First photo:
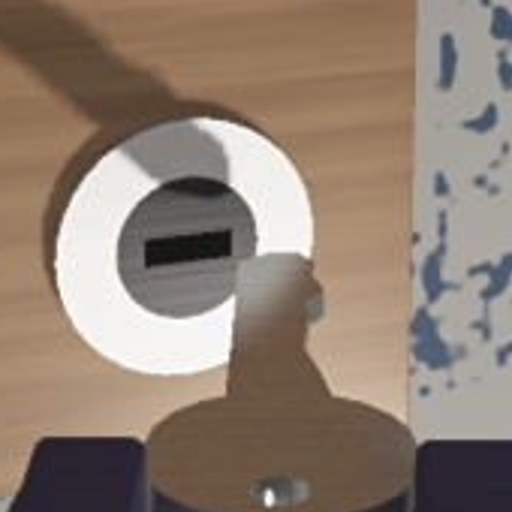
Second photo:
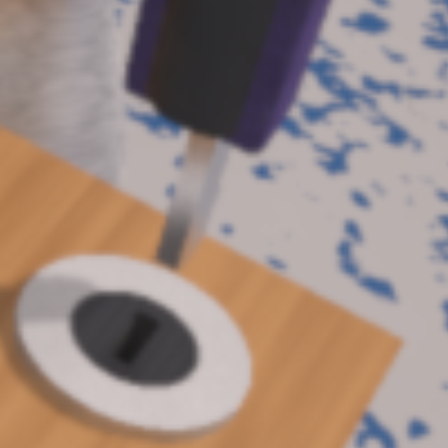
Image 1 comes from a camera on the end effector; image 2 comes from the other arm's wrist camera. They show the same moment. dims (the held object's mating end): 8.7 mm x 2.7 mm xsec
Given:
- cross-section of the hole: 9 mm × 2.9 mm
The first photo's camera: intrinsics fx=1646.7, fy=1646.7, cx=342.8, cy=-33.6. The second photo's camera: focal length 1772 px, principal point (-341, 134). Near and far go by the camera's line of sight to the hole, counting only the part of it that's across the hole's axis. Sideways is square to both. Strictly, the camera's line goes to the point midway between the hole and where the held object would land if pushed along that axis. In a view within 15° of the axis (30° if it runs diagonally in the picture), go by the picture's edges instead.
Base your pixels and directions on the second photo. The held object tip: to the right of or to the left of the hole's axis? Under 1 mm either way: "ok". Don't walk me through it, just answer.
ok
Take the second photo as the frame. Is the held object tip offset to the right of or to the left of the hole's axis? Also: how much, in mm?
Right, 0.7 mm
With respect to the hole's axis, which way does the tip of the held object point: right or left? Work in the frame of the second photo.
Right
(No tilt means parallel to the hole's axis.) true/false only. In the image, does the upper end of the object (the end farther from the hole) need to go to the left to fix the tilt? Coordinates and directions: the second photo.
false
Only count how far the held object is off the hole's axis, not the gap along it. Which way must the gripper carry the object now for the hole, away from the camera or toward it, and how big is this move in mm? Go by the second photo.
Toward the camera, 7.1 mm.
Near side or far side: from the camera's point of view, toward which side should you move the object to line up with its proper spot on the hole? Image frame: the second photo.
Near side
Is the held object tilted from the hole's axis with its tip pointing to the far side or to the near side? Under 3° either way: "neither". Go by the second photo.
Far side
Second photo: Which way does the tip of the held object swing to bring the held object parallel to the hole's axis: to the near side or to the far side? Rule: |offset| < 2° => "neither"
Near side
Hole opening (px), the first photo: (188, 248)
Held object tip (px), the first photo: (284, 264)
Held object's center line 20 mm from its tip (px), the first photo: (283, 347)
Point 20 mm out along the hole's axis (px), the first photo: (254, 323)
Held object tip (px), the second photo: (180, 251)
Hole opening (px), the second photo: (134, 337)
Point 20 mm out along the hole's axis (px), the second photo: (192, 206)
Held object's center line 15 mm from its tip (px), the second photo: (202, 179)
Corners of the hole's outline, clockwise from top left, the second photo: (138, 310), (161, 322), (129, 366), (105, 353)
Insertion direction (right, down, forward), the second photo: [-0.13, 0.76, 0.64]
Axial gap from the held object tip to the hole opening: 8.2 mm
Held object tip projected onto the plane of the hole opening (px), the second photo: (157, 302)
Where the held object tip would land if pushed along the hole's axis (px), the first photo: (256, 236)
